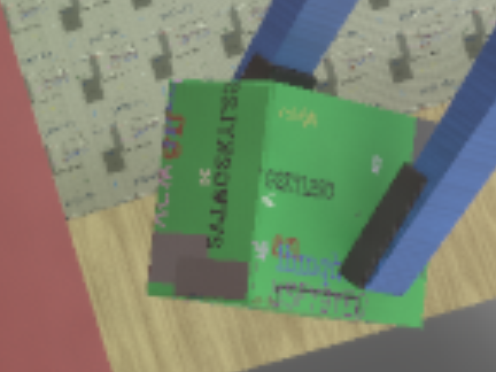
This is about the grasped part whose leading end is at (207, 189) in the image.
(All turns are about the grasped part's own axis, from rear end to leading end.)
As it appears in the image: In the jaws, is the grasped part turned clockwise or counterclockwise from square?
counterclockwise

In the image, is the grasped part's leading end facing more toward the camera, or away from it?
toward

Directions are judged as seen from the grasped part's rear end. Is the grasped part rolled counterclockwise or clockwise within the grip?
clockwise

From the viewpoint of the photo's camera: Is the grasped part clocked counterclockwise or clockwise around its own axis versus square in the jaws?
counterclockwise
